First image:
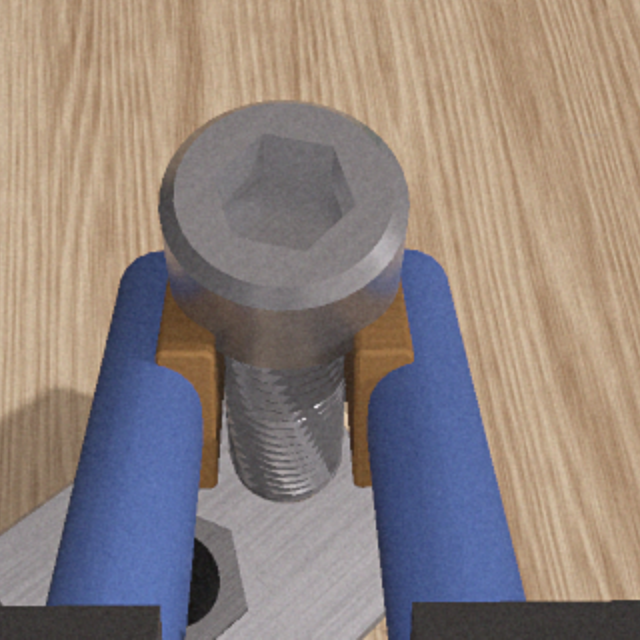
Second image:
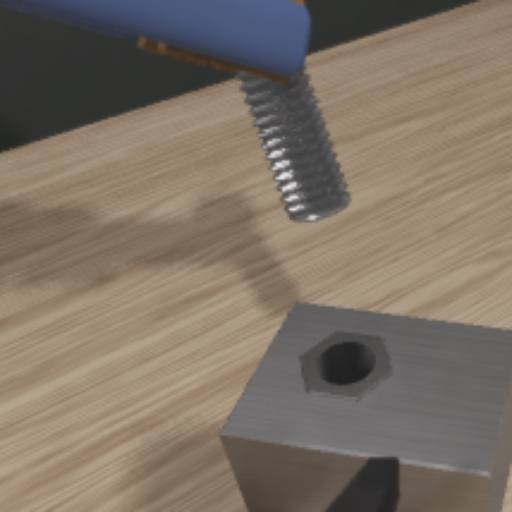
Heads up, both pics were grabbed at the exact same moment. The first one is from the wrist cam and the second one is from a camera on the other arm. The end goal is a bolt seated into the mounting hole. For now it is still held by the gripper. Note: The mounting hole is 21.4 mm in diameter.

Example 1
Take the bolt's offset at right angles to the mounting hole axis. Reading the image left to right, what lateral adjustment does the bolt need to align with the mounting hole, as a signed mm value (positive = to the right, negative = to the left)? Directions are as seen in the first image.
-3.3 mm
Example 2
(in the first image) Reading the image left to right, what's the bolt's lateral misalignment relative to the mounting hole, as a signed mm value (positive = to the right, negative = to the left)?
+3.3 mm
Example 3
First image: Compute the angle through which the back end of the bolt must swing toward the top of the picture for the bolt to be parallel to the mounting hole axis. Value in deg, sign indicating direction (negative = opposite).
3
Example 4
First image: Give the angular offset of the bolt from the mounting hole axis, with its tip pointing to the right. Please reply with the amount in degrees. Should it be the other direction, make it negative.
18
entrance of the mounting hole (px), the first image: (172, 578)
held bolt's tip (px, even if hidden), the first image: (285, 451)
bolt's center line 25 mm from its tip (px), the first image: (285, 391)
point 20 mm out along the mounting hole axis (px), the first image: (196, 545)
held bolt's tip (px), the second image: (320, 209)
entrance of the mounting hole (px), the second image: (345, 362)
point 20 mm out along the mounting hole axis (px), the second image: (338, 322)
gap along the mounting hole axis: 68.6 mm
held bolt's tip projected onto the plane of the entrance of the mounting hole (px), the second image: (349, 368)
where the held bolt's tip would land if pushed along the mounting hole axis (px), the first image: (186, 580)
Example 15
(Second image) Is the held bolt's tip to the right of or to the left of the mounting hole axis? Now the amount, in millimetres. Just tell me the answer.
right, 0.9 mm
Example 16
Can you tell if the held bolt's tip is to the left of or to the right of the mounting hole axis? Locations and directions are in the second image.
right
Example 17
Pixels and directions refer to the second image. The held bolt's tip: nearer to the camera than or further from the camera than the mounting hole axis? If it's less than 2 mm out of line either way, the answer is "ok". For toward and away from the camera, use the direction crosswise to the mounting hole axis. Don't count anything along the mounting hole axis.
nearer
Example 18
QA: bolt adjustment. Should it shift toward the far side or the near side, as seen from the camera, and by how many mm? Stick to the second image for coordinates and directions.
Far side, 3.2 mm
